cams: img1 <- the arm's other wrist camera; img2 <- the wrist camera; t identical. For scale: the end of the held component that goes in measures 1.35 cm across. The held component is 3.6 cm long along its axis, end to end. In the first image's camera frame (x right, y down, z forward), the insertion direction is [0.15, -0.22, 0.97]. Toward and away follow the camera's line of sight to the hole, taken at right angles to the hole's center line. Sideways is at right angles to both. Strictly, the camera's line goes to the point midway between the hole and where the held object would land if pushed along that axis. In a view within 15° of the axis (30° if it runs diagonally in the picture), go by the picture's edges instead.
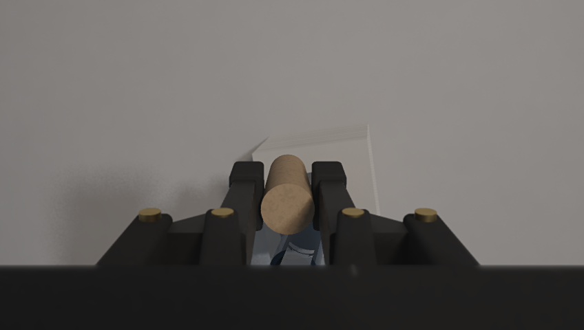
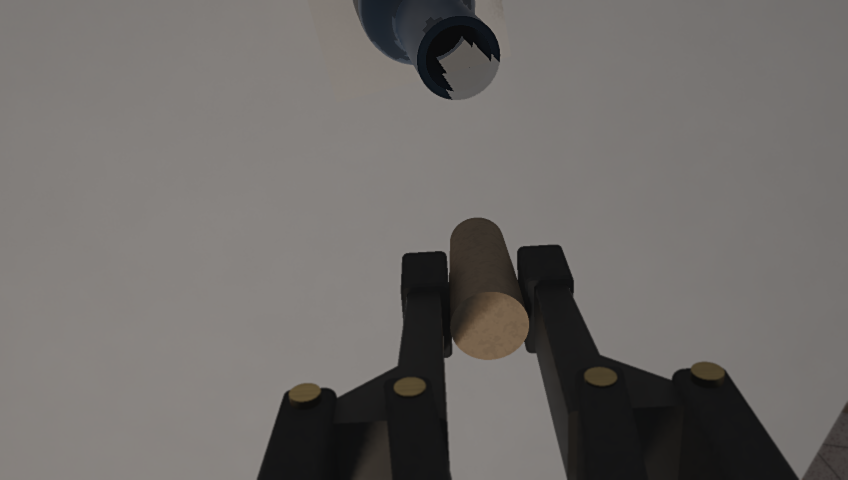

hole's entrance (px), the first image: (293, 272)
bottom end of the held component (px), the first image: (287, 171)
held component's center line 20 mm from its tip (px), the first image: (287, 190)
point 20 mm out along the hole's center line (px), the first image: (284, 297)
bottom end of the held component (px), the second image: (476, 242)
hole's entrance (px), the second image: (458, 58)
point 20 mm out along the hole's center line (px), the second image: (479, 84)
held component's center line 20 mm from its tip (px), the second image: (483, 284)
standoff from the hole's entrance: 8 mm
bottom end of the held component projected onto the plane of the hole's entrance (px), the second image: (469, 225)
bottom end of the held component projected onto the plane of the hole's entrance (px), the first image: (291, 166)
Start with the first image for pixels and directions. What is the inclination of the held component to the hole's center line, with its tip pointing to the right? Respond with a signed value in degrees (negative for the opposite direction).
-9
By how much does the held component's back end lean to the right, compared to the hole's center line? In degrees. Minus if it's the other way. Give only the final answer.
9
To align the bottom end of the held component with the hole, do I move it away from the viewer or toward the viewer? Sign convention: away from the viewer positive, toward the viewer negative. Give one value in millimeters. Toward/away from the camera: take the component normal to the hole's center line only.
36
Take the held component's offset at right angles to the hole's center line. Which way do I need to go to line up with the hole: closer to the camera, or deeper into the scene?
Deeper into the scene.
